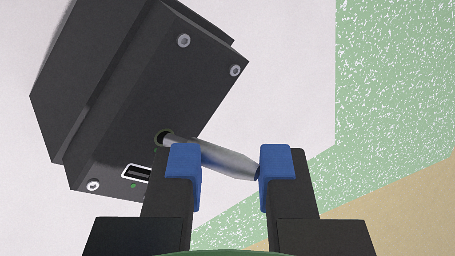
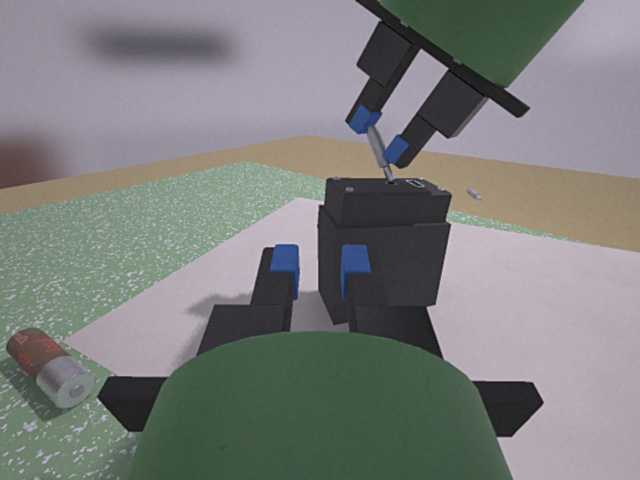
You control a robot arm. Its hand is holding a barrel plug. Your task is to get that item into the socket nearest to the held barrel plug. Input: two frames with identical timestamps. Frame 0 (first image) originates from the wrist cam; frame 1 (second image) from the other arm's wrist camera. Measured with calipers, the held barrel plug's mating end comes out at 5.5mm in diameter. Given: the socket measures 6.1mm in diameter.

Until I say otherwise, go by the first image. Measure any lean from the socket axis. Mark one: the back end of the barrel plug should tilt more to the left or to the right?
left

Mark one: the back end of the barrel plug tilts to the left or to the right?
right

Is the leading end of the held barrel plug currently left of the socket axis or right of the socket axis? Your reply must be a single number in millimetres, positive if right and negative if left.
0.0
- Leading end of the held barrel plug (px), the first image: (165, 139)
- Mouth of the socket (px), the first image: (164, 137)
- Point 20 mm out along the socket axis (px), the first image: (184, 169)
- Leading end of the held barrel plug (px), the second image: (391, 181)
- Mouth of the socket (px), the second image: (391, 183)
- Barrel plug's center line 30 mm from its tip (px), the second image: (374, 138)
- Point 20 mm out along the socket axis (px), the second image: (396, 152)
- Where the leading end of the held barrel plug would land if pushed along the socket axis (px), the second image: (391, 183)
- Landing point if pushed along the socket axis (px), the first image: (164, 137)

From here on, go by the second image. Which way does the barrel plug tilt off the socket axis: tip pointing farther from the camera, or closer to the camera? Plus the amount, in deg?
Closer, 13.4°

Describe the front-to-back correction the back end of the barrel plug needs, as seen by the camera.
Leaning toward the camera
